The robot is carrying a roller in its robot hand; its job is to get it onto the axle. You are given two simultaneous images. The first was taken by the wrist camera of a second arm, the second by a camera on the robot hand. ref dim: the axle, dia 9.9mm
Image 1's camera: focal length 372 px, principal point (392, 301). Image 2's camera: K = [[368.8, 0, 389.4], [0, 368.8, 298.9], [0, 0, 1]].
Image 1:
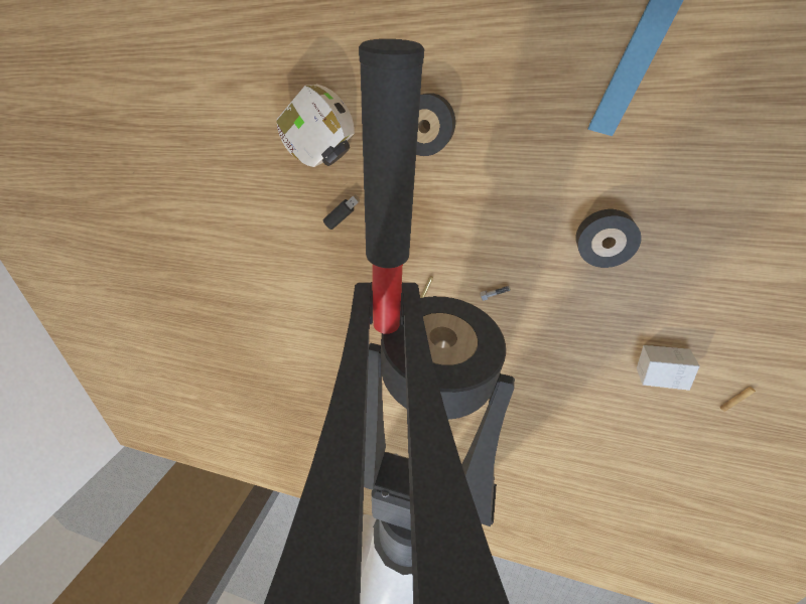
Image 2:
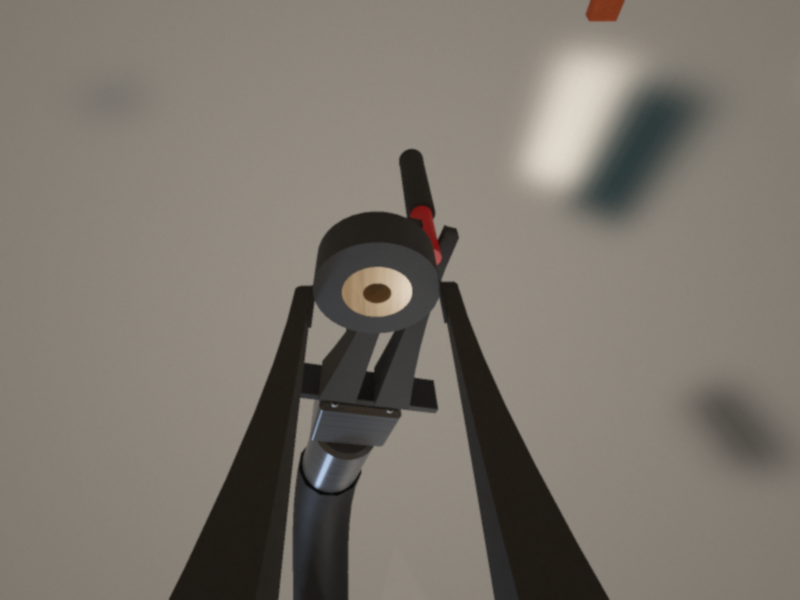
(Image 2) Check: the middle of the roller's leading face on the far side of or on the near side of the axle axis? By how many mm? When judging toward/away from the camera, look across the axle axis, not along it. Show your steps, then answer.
Leading end at (376, 260), axle at (429, 258)
Gap along the axis ≈ 2.0 mm
Pushed straight on, it lands at (376, 257)
Its miss has a component of 7.7 px to the near side
Scale that way ≈ 1.91 px/mm
Offset = 7.7 / 1.91 = 4.0 mm
Final answer: 4.0 mm to the near side
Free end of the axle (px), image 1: (386, 323)
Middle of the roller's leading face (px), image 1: (443, 337)
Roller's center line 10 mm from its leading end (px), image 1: (440, 353)
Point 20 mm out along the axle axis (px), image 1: (385, 356)
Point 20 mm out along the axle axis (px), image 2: (435, 293)
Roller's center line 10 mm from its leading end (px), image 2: (376, 277)
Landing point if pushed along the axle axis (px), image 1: (443, 333)
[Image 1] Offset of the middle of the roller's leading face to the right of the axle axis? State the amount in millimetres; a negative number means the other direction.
+21.5
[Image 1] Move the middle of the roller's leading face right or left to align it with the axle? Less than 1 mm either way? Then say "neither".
Left
